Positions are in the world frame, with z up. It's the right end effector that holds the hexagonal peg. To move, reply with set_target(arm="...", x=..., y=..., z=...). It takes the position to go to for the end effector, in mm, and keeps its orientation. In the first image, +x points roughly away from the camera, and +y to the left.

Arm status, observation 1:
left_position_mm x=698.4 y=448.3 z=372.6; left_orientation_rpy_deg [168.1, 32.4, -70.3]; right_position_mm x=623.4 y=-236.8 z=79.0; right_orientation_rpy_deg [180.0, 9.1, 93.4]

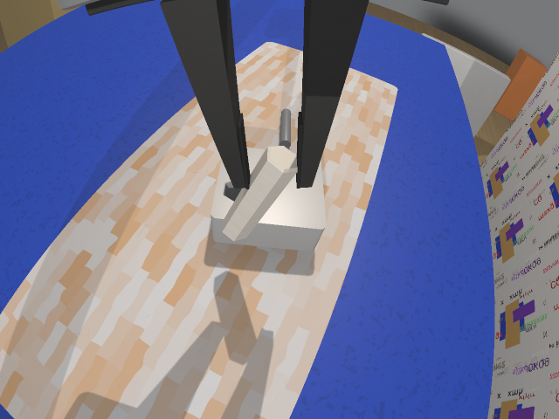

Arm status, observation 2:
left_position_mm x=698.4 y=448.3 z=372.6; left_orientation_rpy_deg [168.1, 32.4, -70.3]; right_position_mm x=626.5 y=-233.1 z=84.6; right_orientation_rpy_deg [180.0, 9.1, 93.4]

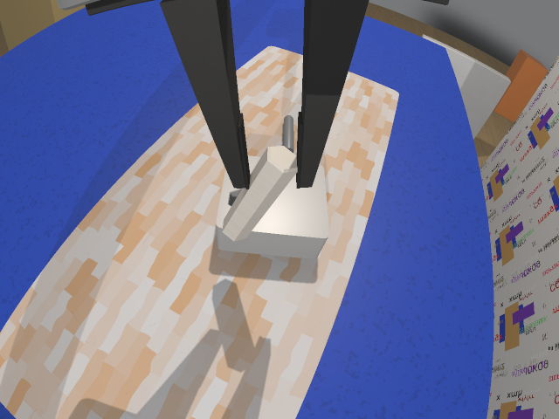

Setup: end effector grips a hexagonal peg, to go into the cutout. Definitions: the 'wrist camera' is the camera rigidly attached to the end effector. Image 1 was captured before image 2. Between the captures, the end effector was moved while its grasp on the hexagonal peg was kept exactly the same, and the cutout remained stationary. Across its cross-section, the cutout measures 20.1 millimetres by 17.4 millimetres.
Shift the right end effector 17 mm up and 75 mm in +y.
set_target(arm="right", x=626.5, y=-158.1, z=101.6)
